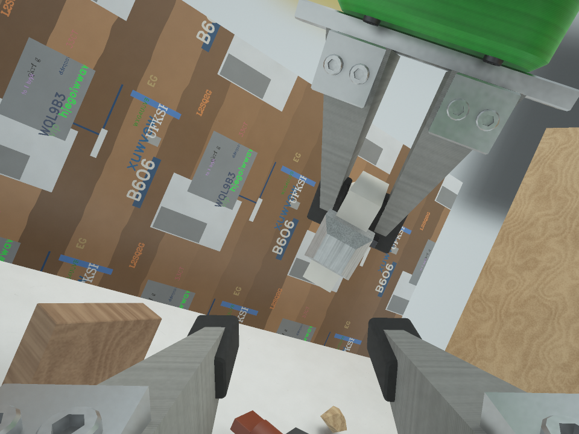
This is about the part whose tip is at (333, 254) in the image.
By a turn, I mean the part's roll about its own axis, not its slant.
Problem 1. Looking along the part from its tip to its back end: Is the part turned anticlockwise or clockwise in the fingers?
Clockwise
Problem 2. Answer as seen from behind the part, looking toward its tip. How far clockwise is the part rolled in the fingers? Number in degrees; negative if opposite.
-6
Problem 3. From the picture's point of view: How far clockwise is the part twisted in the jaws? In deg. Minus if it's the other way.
6
